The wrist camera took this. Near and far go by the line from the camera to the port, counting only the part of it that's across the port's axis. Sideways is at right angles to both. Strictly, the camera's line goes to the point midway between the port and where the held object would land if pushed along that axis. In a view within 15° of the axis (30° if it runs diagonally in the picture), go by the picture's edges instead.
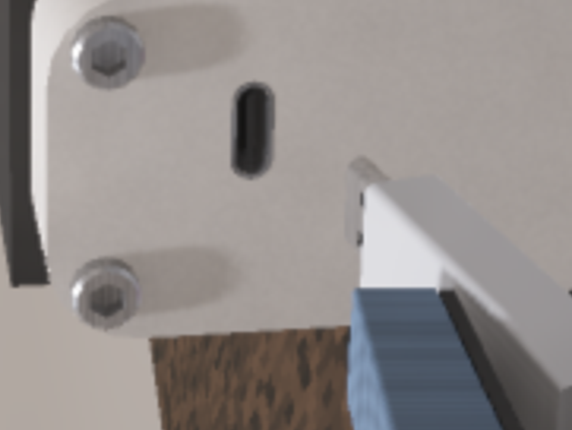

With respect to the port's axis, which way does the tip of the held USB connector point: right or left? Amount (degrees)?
left, 8.4°
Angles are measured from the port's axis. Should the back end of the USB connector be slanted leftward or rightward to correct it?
It should be slanted leftward.
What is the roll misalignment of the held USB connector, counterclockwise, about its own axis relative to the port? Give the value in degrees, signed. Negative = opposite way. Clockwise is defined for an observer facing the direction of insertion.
0.0
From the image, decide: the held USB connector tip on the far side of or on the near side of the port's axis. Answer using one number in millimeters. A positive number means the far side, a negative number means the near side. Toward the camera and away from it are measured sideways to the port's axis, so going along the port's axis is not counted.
4.0
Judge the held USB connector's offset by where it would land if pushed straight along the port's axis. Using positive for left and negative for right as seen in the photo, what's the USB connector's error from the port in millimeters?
-5.0 mm
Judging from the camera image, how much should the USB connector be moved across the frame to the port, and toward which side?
5.0 mm toward the left
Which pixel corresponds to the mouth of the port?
[252, 130]
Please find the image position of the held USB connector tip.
[357, 199]
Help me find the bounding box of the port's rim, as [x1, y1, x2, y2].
[235, 86, 269, 173]
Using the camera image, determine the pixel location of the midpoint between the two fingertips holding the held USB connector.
[506, 346]
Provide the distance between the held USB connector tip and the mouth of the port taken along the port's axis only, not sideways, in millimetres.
11.5 mm
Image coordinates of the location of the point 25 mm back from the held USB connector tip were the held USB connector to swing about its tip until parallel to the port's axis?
[468, 377]
